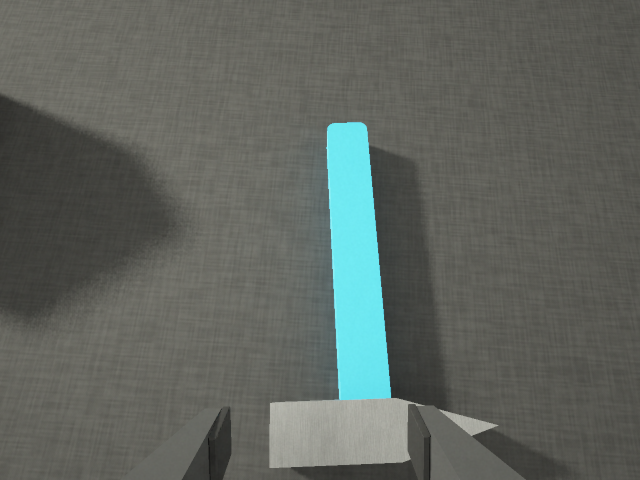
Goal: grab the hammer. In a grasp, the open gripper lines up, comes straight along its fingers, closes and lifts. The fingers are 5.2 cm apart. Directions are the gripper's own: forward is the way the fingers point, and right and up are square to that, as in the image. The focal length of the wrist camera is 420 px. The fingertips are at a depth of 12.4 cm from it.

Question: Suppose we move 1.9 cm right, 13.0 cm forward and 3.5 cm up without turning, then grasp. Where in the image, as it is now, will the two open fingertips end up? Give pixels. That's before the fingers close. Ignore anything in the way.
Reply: (305, 256) and (392, 255)

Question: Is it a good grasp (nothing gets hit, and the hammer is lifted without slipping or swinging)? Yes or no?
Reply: No
